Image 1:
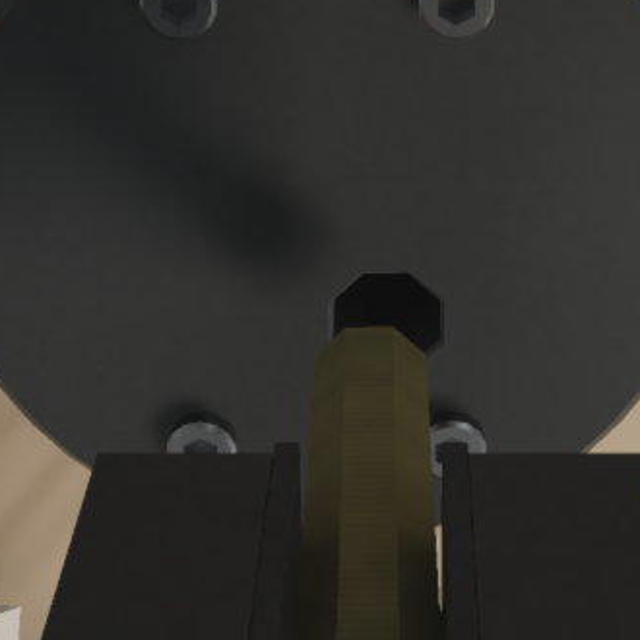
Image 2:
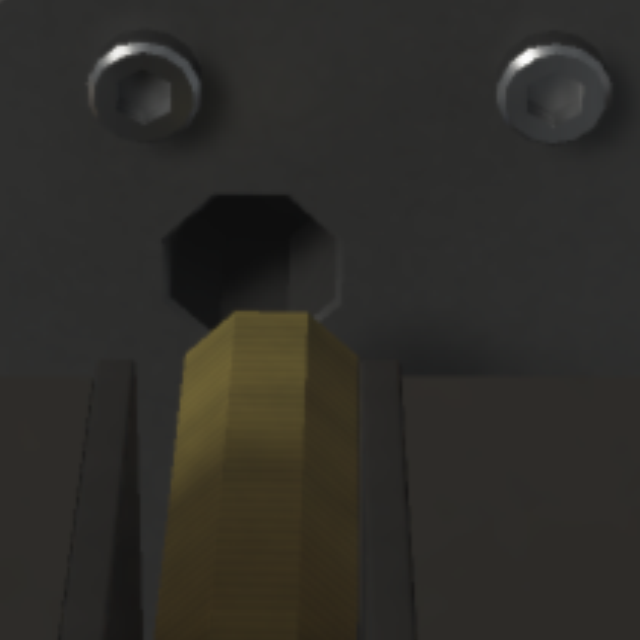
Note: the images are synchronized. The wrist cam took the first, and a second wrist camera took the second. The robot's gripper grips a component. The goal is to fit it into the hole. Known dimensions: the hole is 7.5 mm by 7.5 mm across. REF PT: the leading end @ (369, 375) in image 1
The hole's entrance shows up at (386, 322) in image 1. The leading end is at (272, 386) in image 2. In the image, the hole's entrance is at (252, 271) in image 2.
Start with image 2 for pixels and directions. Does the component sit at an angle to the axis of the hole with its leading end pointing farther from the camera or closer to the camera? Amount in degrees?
0°
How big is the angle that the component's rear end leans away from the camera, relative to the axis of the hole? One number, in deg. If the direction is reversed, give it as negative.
0
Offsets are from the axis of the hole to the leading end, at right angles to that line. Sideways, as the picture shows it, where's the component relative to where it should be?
Too far right
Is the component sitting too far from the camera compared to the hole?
Yes
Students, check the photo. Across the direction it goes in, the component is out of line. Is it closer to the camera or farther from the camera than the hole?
Farther
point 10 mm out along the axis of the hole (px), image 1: (385, 411)
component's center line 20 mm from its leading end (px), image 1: (369, 604)
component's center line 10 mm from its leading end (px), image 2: (263, 550)
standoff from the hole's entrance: 7.2 mm
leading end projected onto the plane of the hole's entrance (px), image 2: (275, 284)
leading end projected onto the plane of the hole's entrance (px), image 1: (371, 313)
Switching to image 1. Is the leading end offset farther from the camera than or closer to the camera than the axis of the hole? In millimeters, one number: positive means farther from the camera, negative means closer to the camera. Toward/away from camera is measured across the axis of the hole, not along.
-0.7
